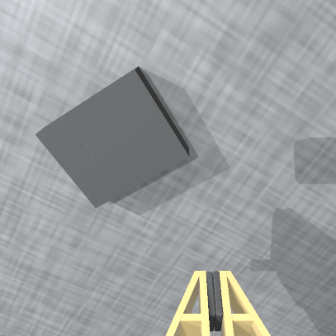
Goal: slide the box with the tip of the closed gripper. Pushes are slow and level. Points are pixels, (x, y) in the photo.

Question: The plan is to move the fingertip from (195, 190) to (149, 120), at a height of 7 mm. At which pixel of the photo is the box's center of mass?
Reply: (115, 141)

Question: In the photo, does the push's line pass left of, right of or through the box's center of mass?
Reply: Right of it

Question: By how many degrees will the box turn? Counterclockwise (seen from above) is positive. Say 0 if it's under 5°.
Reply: 31
